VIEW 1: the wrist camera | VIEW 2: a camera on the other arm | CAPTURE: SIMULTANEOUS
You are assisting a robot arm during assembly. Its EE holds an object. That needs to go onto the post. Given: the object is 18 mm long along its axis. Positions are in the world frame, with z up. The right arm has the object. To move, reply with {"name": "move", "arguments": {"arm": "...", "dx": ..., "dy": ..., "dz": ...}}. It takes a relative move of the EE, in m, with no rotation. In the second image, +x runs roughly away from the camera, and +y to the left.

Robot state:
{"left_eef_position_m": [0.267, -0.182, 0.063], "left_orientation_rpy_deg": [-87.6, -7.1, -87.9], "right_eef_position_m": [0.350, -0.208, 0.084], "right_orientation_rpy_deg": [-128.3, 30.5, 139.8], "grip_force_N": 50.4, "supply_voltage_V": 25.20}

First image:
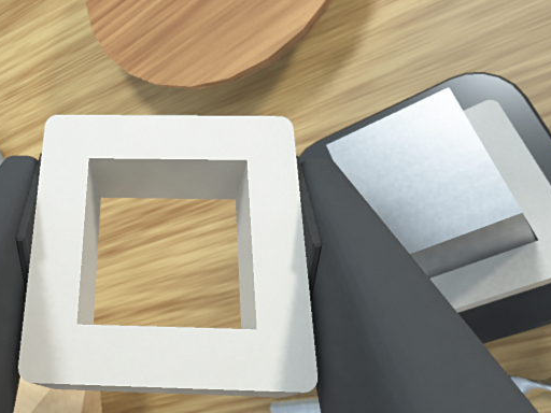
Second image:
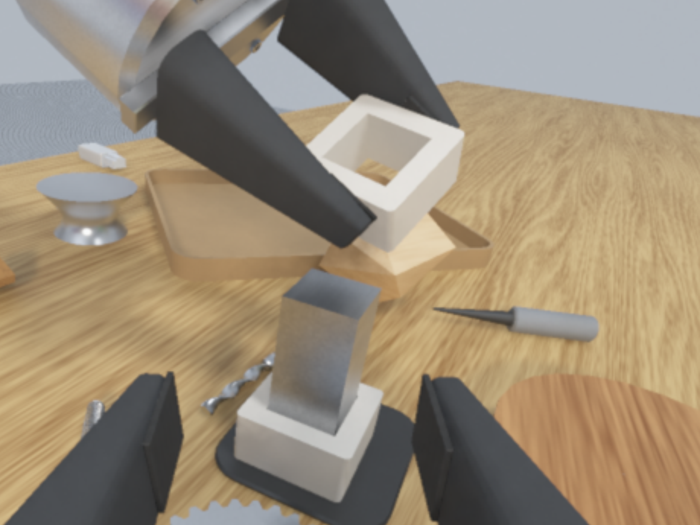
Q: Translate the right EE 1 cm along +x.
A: {"name": "move", "arguments": {"arm": "right", "dx": 0.010, "dy": 0.000, "dz": 0.000}}
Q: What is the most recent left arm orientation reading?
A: [-87.6, -7.1, -87.9]
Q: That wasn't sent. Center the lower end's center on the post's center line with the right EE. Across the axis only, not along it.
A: {"name": "move", "arguments": {"arm": "right", "dx": -0.037, "dy": 0.011, "dz": 0.000}}
